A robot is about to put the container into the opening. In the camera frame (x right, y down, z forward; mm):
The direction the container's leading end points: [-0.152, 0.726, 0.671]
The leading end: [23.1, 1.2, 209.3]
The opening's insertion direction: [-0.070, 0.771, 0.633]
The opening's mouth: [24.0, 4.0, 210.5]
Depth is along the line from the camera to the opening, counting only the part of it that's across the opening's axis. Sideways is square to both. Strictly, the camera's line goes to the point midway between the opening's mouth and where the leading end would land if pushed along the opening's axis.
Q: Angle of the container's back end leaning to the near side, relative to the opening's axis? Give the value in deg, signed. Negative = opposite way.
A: 2
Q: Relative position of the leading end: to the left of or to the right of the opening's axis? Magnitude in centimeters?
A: Left, 0.1 cm
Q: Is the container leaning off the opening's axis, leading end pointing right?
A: No
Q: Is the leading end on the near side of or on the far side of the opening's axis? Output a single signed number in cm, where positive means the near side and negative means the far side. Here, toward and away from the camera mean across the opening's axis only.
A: -0.1
